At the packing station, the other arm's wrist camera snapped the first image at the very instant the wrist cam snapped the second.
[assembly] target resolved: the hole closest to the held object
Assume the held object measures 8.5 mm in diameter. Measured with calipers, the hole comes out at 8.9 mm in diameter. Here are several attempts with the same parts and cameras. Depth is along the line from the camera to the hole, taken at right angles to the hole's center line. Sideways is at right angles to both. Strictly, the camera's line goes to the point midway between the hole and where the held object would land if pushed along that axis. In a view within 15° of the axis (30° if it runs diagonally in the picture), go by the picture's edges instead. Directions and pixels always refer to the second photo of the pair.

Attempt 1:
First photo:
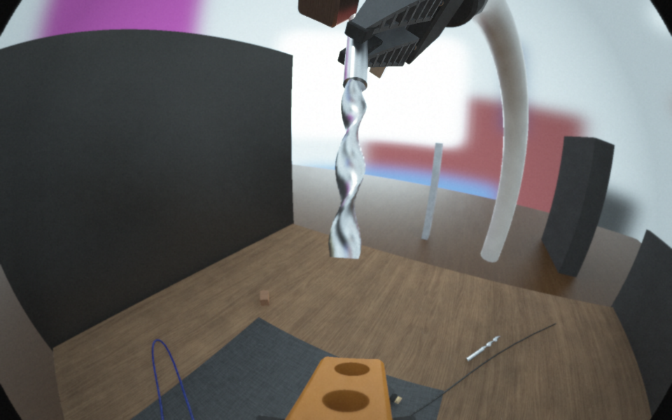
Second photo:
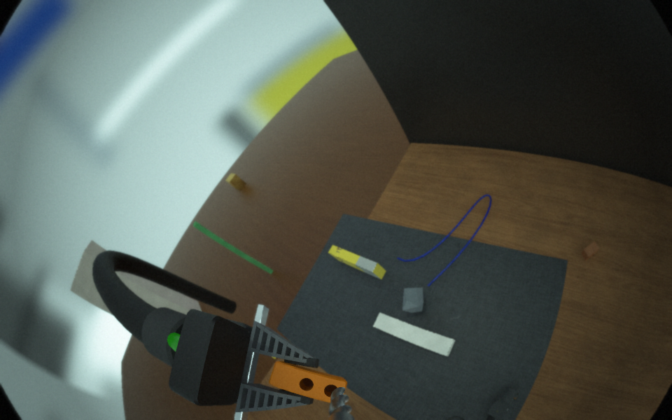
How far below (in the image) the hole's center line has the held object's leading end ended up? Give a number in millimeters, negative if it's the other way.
-2.6

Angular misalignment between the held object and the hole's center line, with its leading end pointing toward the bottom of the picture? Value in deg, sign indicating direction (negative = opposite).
-2

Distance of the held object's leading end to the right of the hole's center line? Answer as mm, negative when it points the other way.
+3.6
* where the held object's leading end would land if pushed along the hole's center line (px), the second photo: (336, 387)
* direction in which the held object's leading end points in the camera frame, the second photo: [0.00, 0.56, 0.83]

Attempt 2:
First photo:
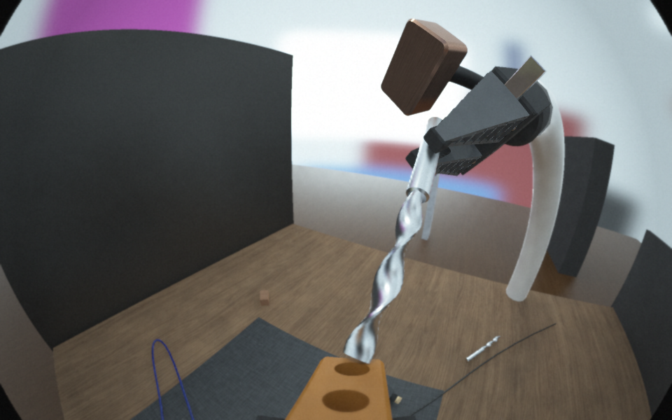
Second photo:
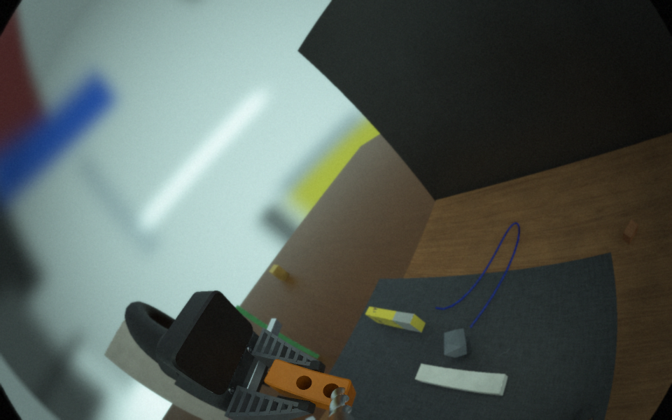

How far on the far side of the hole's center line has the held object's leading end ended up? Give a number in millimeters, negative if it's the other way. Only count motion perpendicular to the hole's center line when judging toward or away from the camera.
-4.1

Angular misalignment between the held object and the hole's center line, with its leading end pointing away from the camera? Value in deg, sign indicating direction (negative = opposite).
+26

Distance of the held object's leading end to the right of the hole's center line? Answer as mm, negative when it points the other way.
+2.6
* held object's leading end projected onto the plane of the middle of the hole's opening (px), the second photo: (339, 393)
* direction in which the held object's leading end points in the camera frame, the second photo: [0.00, 0.56, 0.83]

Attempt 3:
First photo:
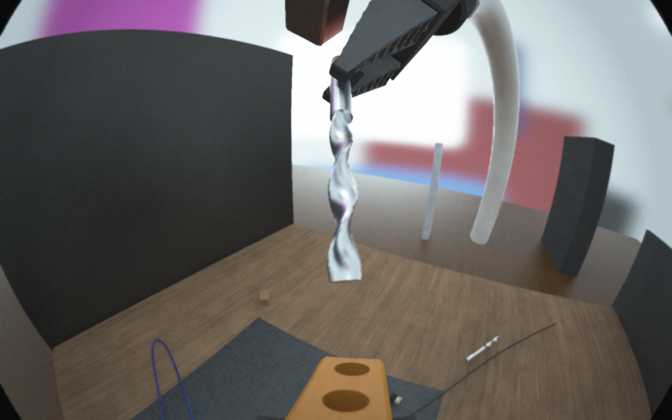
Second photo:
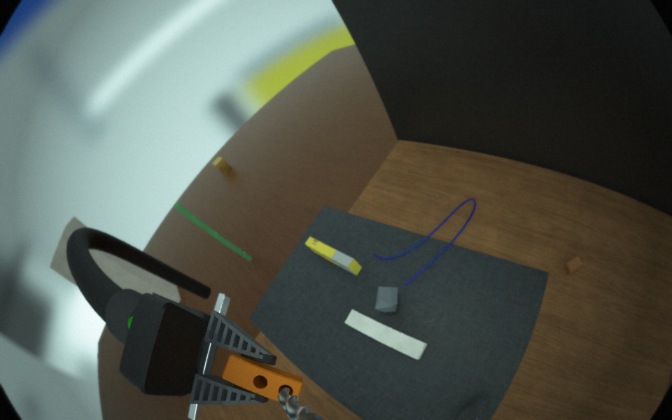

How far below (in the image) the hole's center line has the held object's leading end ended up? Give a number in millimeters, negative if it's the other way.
-2.7

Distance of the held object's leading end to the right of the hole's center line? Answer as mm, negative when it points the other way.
+0.3
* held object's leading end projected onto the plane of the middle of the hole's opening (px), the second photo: (286, 387)
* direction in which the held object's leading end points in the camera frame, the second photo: [-0.34, 0.54, 0.77]

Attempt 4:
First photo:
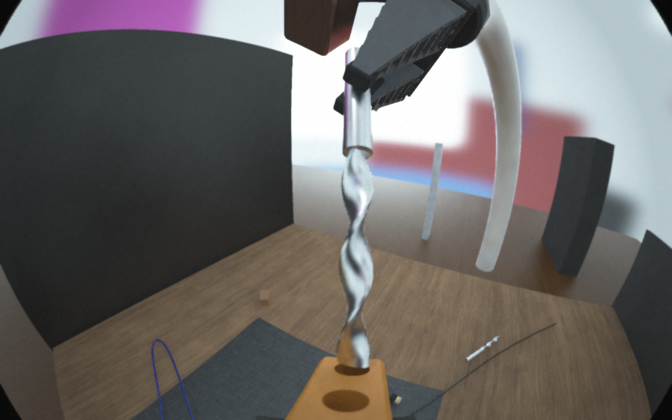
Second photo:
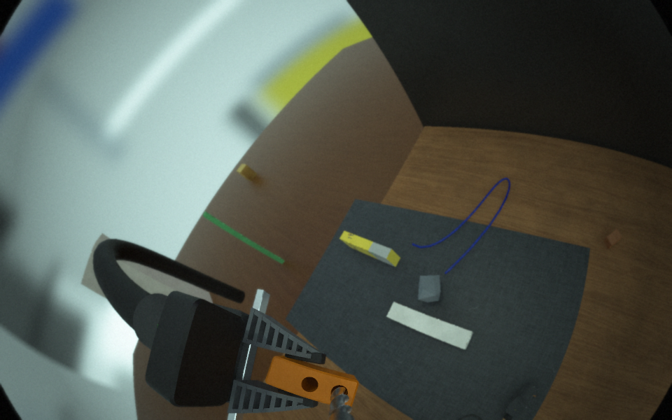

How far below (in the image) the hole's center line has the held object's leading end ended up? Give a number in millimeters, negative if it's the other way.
0.0

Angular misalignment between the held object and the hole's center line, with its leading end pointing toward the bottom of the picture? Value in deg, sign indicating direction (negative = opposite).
0

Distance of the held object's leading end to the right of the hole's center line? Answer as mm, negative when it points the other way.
0.0
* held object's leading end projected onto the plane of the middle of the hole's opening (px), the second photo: (339, 392)
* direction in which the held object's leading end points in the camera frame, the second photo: [0.00, 0.56, 0.83]

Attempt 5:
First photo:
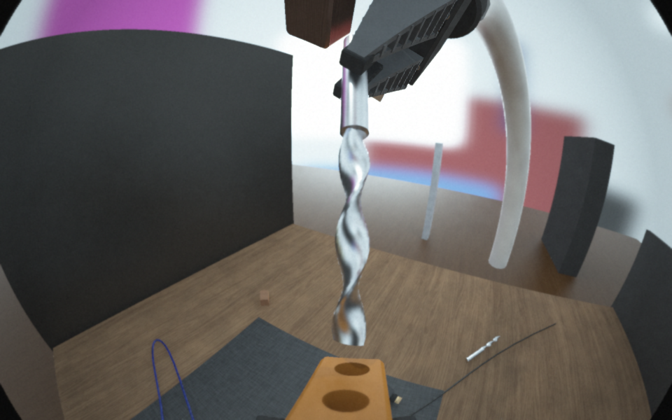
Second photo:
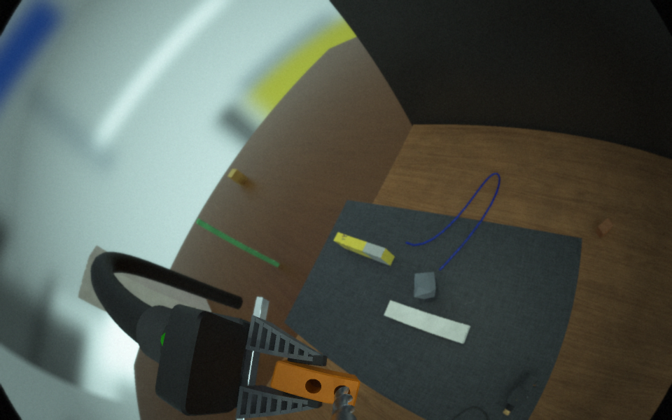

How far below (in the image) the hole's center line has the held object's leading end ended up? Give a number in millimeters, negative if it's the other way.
-1.2

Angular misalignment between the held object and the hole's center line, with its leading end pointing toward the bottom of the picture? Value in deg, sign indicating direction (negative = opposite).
0

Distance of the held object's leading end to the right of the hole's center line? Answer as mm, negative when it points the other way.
+0.5
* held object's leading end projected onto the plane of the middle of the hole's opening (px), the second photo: (342, 390)
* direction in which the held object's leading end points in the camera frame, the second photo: [0.03, 0.56, 0.83]
